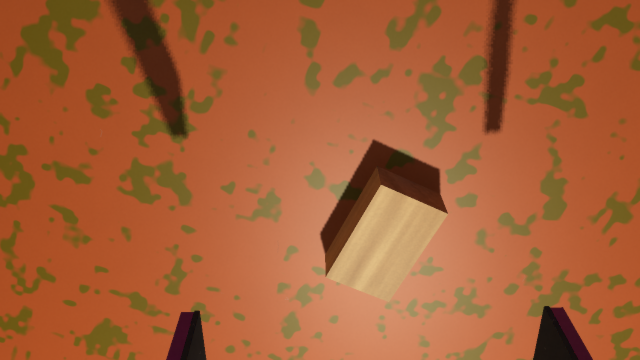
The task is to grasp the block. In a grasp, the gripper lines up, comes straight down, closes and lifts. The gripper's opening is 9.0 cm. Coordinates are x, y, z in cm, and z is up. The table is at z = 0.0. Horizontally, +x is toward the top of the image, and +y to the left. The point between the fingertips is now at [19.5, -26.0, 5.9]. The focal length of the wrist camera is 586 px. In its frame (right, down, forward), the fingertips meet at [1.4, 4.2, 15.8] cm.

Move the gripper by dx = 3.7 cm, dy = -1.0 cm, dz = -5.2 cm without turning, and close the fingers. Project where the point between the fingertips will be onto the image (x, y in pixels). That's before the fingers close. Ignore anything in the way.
[394, 133]

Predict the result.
The fingers miss it, and close on air.

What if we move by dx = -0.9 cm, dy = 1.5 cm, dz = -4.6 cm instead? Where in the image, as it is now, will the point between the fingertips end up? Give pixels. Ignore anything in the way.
[315, 263]

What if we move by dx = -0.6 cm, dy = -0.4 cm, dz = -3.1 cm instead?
[375, 282]

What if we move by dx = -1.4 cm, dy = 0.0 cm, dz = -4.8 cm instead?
[358, 271]
